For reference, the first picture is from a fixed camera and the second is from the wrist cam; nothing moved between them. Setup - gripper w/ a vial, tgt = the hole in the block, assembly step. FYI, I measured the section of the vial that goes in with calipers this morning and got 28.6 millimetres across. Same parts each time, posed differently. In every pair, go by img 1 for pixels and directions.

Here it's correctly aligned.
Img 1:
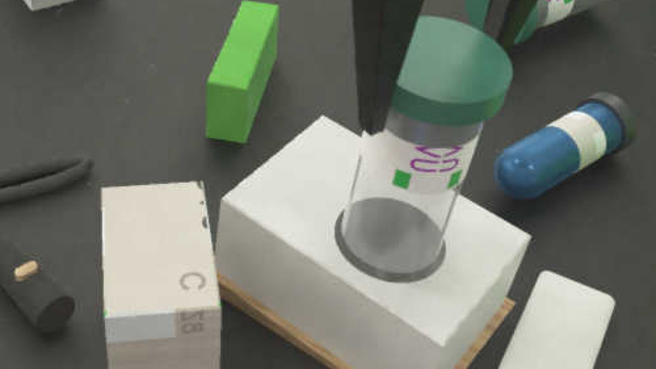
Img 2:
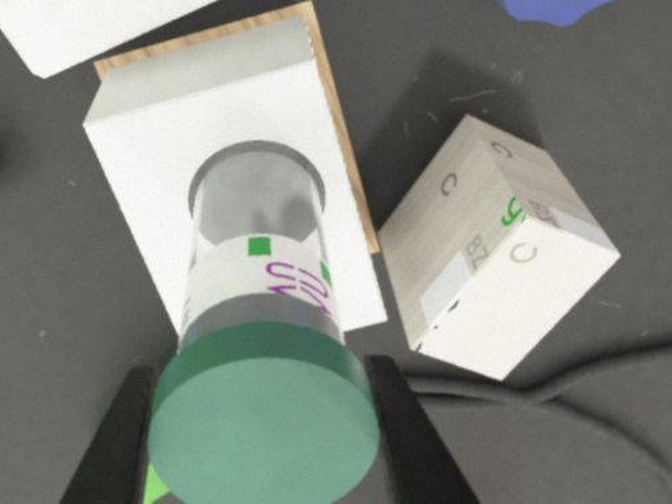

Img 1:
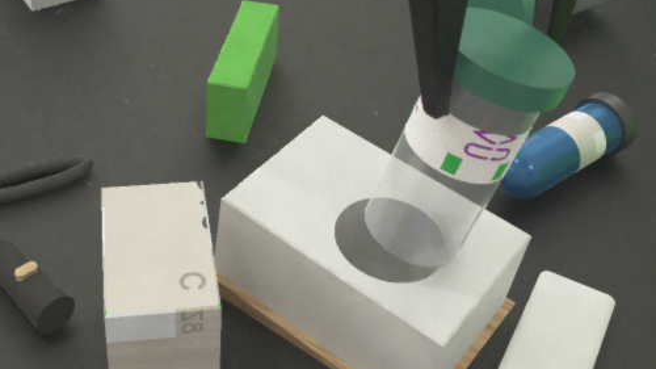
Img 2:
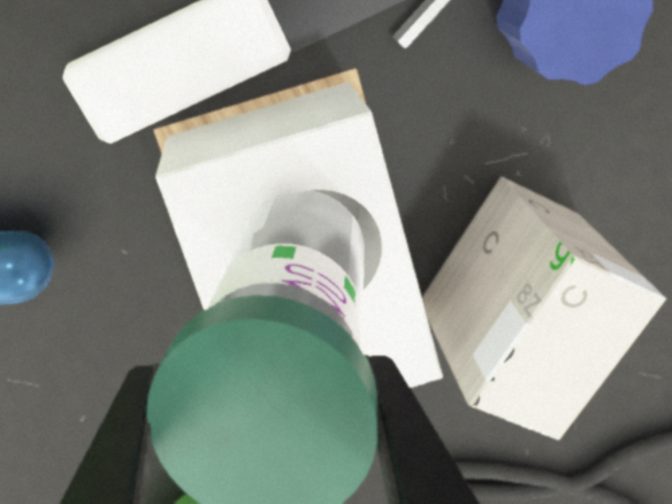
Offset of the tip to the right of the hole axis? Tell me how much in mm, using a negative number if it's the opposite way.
5.2

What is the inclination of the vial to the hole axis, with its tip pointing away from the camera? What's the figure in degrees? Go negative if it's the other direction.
-8.1

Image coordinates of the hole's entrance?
[389, 238]

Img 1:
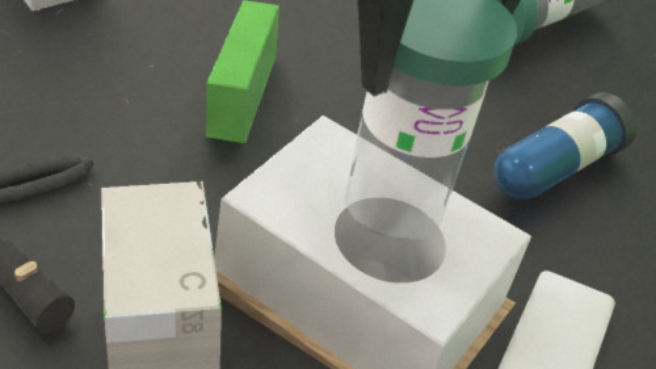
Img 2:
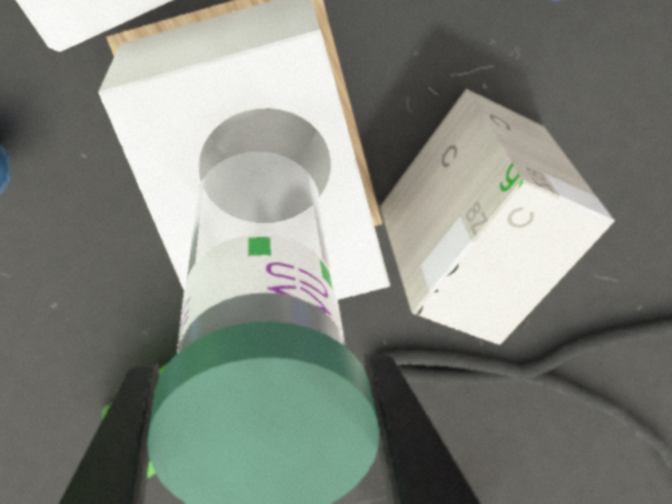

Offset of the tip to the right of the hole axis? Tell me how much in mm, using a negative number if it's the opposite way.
-1.7

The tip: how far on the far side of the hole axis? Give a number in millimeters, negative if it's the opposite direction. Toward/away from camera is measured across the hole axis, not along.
3.8

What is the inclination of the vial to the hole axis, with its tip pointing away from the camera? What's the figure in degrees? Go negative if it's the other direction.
0.0

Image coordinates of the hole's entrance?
[389, 238]

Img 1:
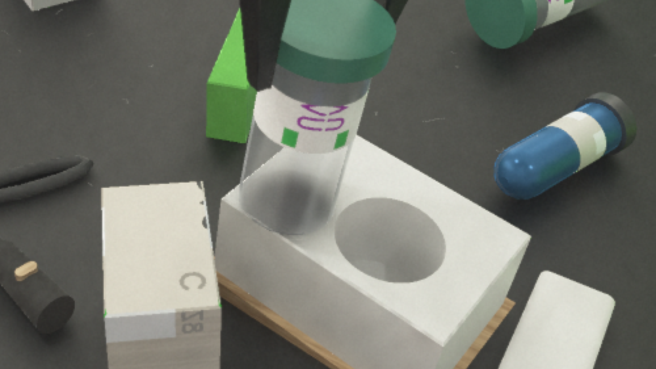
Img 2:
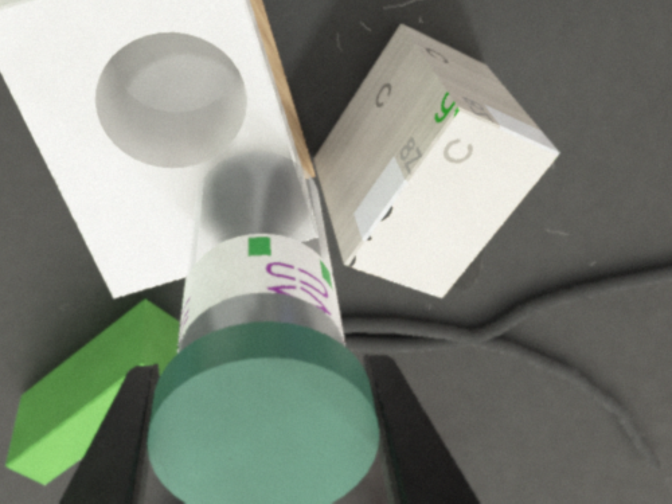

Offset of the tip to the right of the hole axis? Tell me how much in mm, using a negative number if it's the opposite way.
-31.5

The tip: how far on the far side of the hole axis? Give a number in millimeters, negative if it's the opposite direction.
3.5

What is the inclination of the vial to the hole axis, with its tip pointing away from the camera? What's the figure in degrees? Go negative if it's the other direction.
-2.4

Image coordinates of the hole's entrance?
[389, 238]
